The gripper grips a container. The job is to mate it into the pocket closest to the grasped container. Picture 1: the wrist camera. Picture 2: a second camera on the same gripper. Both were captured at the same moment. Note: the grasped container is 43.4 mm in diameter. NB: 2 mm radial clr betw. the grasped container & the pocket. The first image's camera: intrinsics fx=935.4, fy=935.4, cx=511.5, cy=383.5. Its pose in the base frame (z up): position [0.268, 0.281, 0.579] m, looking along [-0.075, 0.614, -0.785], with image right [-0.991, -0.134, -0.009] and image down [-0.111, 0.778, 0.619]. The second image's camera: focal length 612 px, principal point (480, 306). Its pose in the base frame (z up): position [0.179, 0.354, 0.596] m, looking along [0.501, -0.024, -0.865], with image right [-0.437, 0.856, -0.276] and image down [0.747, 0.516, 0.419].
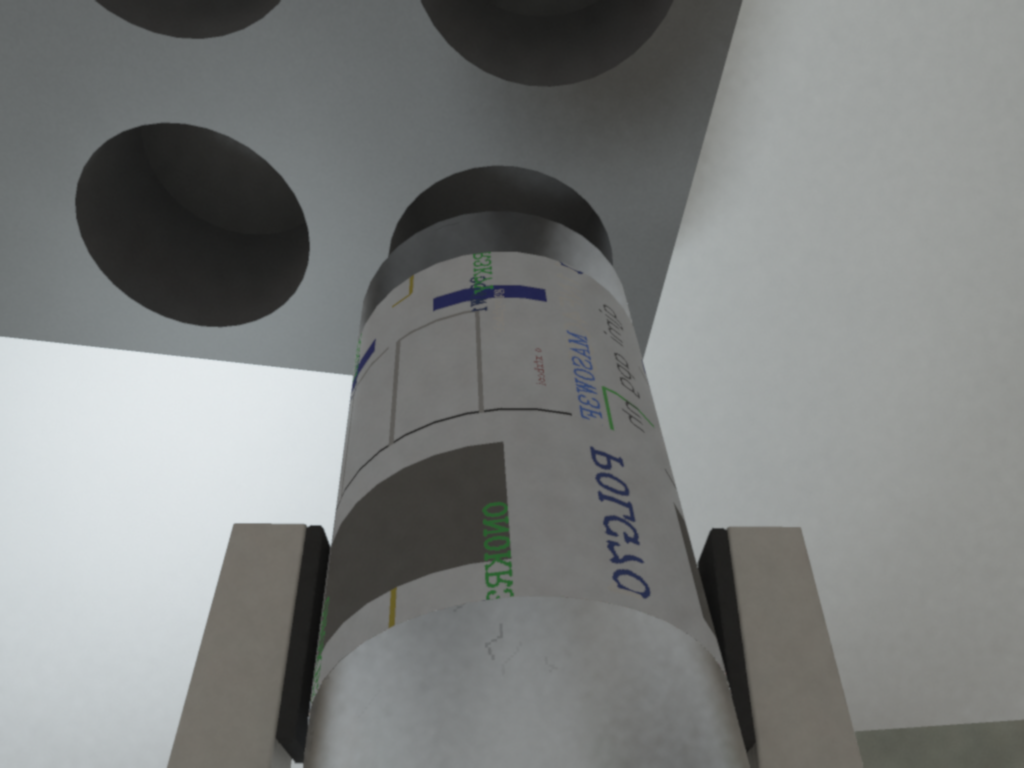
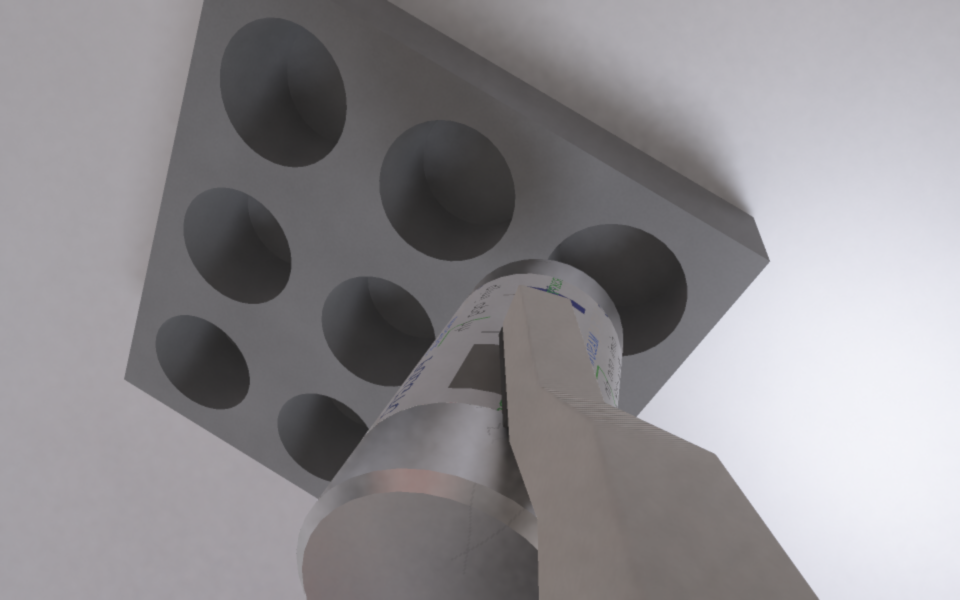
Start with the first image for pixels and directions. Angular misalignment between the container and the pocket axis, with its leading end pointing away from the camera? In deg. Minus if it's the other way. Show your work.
If it were straight, the container would be seen about 35° from end-on
It's seen about 35° from end-on
Its rear end leans 35 - 35 = 0°
Final answer: 0
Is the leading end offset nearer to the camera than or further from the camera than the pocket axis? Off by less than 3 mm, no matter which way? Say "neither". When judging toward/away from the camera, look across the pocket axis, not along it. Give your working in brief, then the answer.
The first image: leading end at (494, 323), pocket at (500, 269)
The second image: leading end at (540, 333), pocket at (611, 293)
Let g be the gap along the axis, d the offset away from the first image's camera, and s the offset to the right in the first image
s ≈ -0.7 mm
In the first image it looks 8.8 mm out along the axis: 0.52 g + 0.85 d = 8.8
In the second image it looks -15.8 mm across the axis (right is positive): 0.96 d + 0.27 s = -15.8
Solving: g = 43.5 mm, d = -16.3 mm
Final answer: nearer
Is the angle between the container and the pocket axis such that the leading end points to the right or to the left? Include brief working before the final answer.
Leading end at (494, 323)
50 mm back along its center line: (510, 558)
If it were straight, that would be at (485, 556)
The difference has a component of 25.3 px to the right
At about 8.17 px/mm, that's 25.3 / 8.17 = 3.1 mm
Its rear end leans asin(3.1 / 50) = 4° that way, so its leading end points to the left
Final answer: left
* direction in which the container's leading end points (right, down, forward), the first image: [-0.05, -0.63, 0.78]
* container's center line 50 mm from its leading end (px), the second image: (500, 438)
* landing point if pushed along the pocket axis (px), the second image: (565, 273)
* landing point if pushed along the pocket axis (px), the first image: (500, 200)
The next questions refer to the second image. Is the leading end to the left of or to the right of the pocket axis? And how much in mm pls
left, 16.1 mm
